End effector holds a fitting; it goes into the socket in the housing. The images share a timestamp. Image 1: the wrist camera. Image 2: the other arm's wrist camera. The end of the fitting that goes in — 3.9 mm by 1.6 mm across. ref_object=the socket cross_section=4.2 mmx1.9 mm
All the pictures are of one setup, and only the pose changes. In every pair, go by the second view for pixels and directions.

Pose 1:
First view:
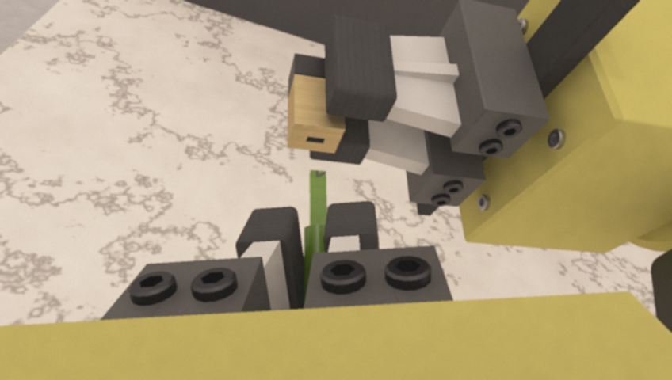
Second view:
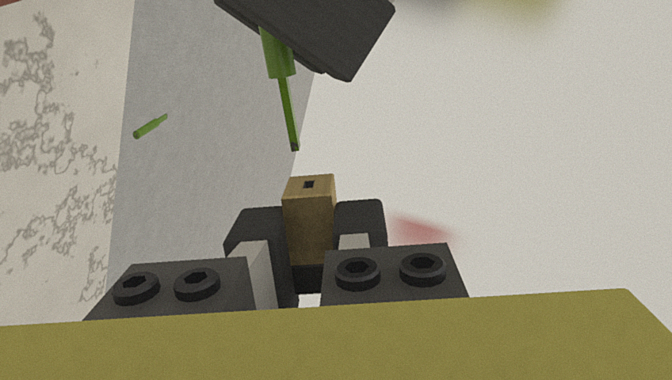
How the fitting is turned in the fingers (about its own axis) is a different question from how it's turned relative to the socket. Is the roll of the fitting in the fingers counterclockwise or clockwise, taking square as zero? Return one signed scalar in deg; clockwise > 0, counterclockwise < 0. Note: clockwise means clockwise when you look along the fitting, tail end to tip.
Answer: 17.8
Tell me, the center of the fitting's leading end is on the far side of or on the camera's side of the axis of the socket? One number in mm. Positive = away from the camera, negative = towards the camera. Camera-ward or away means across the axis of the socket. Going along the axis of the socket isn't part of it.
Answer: -0.5
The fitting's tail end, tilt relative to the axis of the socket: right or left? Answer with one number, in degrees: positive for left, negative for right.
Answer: 2.9
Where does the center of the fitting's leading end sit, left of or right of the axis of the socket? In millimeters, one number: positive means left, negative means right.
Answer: 1.7
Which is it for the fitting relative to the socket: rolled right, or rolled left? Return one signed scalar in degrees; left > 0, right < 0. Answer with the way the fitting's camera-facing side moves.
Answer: -2.3
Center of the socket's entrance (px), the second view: [308, 184]
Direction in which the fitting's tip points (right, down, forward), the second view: [0.15, 0.92, 0.36]

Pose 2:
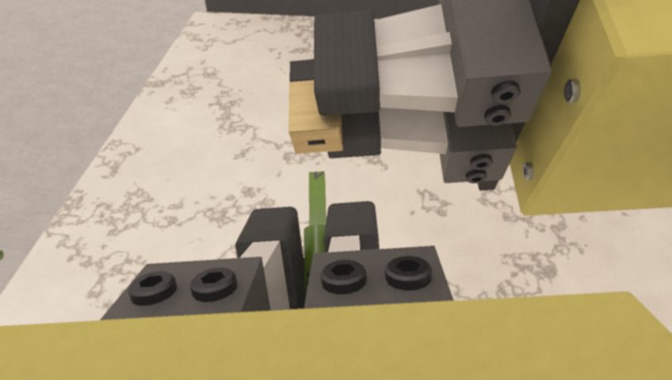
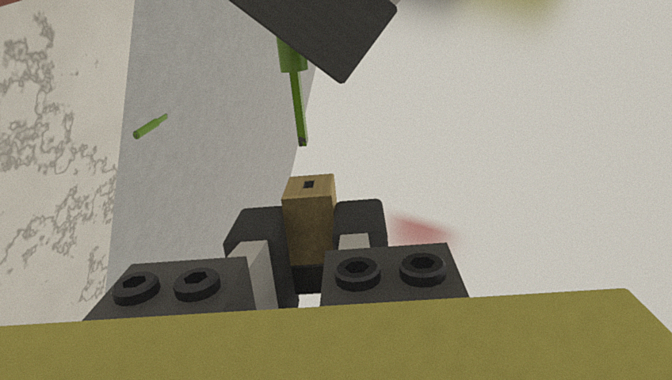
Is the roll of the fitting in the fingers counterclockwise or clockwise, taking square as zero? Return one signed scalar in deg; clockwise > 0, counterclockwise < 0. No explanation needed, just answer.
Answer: 0.0
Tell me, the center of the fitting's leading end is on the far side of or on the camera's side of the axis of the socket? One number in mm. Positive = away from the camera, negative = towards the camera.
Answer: 0.0
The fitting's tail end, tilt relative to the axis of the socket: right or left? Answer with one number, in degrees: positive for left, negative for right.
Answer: 0.0
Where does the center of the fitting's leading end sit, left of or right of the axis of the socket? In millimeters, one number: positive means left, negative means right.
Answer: 0.0
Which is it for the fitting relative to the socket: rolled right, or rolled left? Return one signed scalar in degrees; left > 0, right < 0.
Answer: 0.0
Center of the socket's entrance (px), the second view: [308, 184]
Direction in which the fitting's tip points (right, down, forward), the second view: [0.09, 0.93, 0.37]

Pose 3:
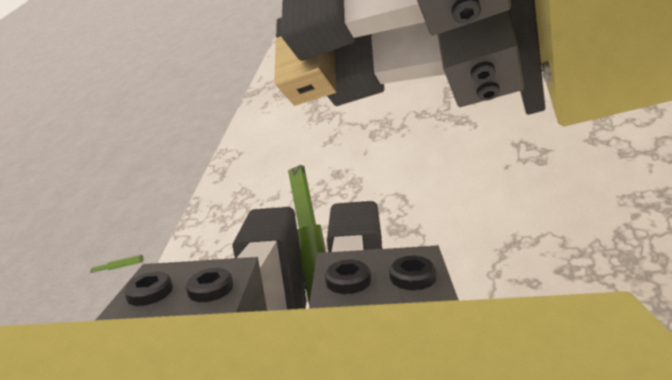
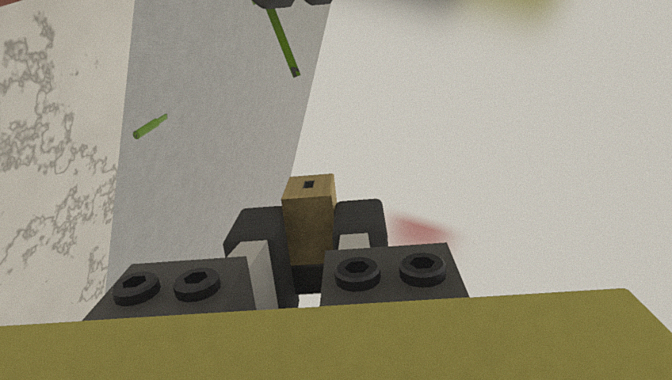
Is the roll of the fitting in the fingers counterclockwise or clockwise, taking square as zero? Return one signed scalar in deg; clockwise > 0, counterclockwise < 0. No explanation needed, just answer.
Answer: -29.8
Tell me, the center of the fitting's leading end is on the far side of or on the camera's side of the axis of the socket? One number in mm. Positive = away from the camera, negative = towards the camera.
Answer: 2.7
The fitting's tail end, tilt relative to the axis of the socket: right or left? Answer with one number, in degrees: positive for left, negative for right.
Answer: 14.8
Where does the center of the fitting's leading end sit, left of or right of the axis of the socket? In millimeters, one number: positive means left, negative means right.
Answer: -0.2
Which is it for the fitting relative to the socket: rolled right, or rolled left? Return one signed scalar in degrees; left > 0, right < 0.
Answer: -11.2
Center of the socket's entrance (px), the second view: [308, 184]
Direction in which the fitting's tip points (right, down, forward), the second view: [0.34, 0.85, 0.41]

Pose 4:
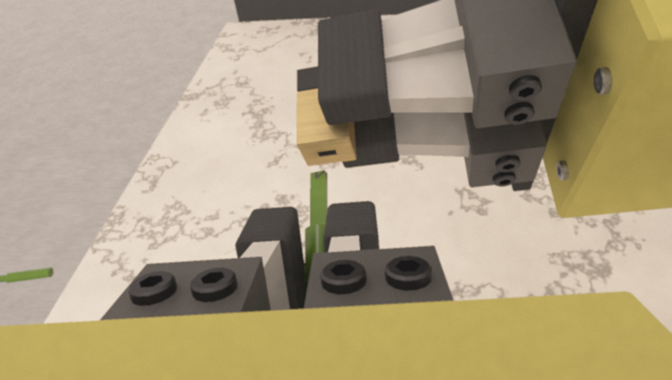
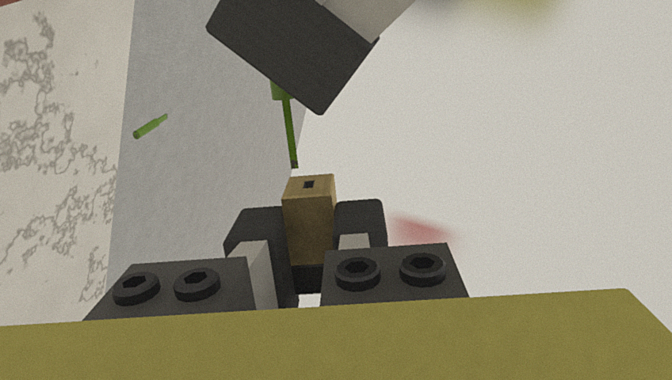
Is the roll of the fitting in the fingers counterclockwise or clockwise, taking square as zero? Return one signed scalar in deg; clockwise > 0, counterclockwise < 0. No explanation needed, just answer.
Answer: -16.5
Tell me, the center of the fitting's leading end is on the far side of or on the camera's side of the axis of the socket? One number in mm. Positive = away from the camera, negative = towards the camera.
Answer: 3.3
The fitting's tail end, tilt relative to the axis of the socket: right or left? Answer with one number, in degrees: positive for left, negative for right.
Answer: 0.0
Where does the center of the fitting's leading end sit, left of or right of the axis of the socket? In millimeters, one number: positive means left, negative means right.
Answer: 2.5
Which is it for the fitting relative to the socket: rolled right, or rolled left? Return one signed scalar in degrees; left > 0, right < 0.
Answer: -10.1
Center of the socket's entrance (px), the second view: [308, 184]
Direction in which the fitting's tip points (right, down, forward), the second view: [0.10, 0.93, 0.35]
